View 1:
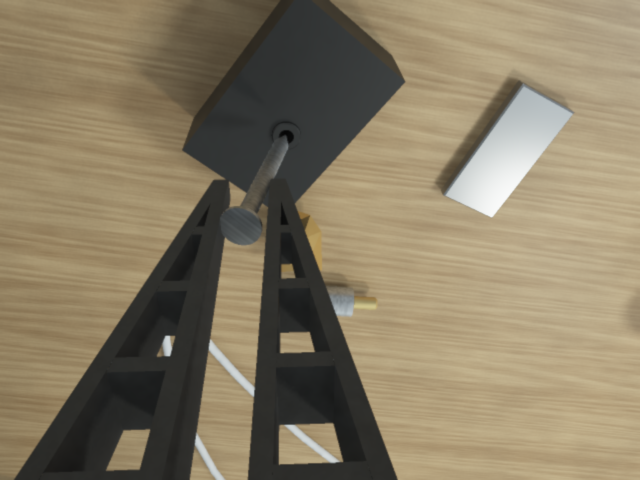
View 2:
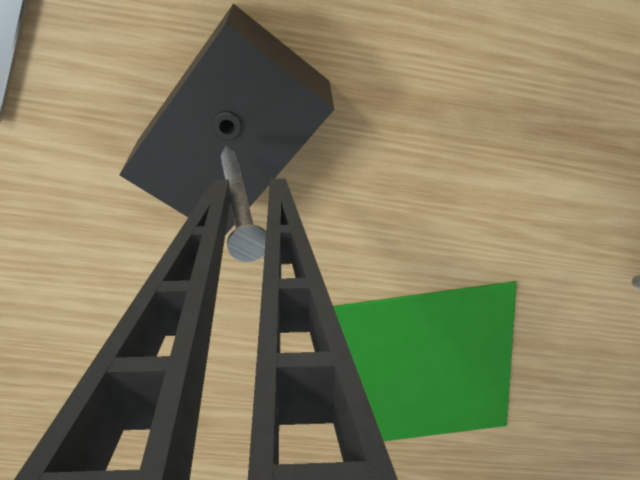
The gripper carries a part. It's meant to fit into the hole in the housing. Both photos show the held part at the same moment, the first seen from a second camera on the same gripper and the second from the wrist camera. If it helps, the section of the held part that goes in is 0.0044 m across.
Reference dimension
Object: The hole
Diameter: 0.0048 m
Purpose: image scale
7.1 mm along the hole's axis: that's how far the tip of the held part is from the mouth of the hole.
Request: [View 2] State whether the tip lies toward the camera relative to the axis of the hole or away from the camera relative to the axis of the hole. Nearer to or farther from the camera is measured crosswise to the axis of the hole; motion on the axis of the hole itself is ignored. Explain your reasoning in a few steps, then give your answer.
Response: View 2: tip at (226, 146), hole at (226, 127)
View 1: tip at (285, 136), hole at (286, 137)
Let g be the gap along the axis, d the offset away from view 2's camera, and s the offset to the right in view 2
s ≈ 1.2 mm
In view 2 it looks 5.7 mm out along the axis: 0.4 g + 0.92 d - 0.01 s = 5.7
In view 1 it looks -0.1 mm out along the axis: 0.4 g - 0.89 d - 0.22 s = -0.1
Solving: g = 7.2 mm, d = 3.1 mm
So: Away
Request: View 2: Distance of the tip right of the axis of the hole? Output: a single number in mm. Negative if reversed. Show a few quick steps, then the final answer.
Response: Tip at (226, 146), hole at (226, 127)
Gap along the axis ≈ 7.1 mm
Pushed straight in, it lands at (228, 136)
Its miss has a component of 3.8 px right
Scale that way ≈ 3.3 px/mm
Offset = 3.8 / 3.3 = 1.2 mm
So: 1.2
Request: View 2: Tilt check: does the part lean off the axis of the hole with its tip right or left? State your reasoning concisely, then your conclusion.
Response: Tip at (226, 146)
50 mm back along its center line: (247, 239)
If it were straight, that would be at (206, 239)
The difference has a component of 40.3 px right
At about 4.42 px/mm, that's 40.3 / 4.42 = 9.1 mm
Its back end leans asin(9.1 / 50) = 10° that way, so its tip points left
So: Left
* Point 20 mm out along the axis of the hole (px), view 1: (286, 165)
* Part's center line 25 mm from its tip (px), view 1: (266, 173)
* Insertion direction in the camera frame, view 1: [-0.04, -0.56, 0.83]
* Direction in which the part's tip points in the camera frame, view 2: [-0.23, -0.56, 0.80]
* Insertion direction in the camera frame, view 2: [-0.04, -0.56, 0.83]
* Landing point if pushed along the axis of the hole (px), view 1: (285, 127)
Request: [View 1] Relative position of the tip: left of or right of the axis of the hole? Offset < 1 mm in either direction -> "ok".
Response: ok
